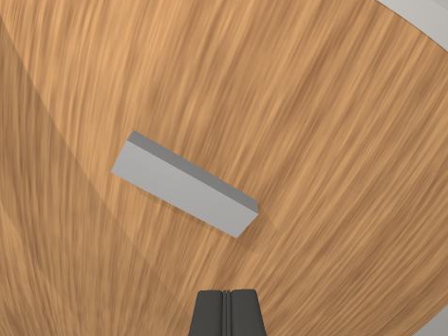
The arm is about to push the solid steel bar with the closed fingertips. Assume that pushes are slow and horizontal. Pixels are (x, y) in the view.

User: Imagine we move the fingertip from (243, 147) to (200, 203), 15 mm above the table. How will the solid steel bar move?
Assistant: It slides, and turns clockwise by about 30° (seen from above).
